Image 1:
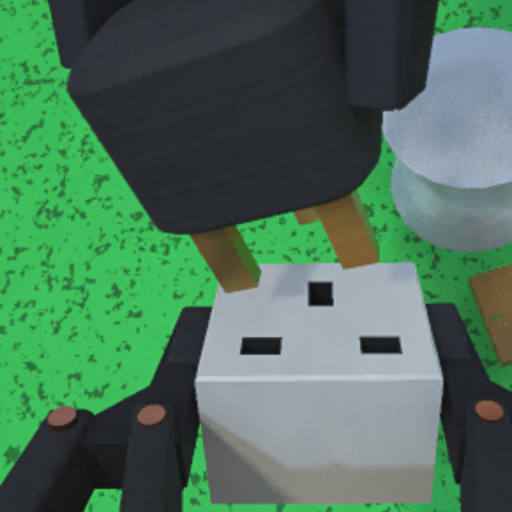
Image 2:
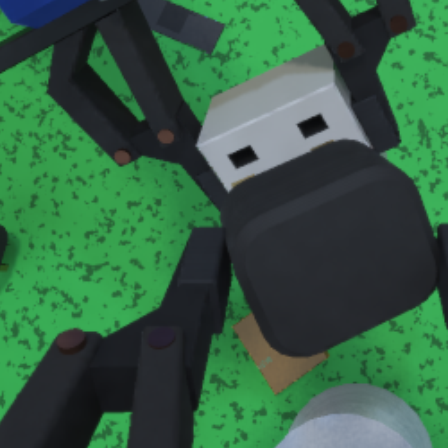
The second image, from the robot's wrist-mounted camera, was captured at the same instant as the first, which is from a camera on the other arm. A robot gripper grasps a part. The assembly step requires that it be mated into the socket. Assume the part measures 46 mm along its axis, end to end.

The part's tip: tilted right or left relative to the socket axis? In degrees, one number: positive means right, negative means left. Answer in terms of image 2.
-12

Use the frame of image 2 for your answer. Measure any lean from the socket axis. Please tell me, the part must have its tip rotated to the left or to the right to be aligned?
To the right.

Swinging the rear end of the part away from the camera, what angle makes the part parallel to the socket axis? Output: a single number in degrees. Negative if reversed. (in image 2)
18

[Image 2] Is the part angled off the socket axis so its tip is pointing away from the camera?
yes

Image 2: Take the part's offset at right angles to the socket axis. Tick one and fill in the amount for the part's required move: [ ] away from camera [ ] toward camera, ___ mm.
Away from camera, 1.1 mm

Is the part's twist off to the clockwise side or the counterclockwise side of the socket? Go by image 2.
clockwise

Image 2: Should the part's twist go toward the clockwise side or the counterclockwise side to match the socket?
counterclockwise

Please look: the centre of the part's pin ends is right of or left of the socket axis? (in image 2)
right

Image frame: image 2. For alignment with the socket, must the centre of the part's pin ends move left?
yes
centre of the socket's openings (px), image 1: (320, 314)
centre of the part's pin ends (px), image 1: (307, 237)
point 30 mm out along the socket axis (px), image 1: (318, 175)
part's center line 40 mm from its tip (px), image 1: (212, 40)
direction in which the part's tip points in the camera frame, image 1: [0.35, 0.74, 0.58]
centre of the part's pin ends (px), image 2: (298, 200)
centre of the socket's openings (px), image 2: (293, 168)
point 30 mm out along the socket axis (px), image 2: (288, 232)
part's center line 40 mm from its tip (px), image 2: (336, 256)
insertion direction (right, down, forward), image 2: [0.01, -0.50, 0.87]
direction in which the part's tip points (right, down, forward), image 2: [-0.22, -0.21, 0.95]
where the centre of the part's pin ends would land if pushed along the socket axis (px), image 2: (300, 164)
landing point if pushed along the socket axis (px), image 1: (309, 315)

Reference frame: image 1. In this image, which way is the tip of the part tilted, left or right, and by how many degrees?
Right, 20 degrees
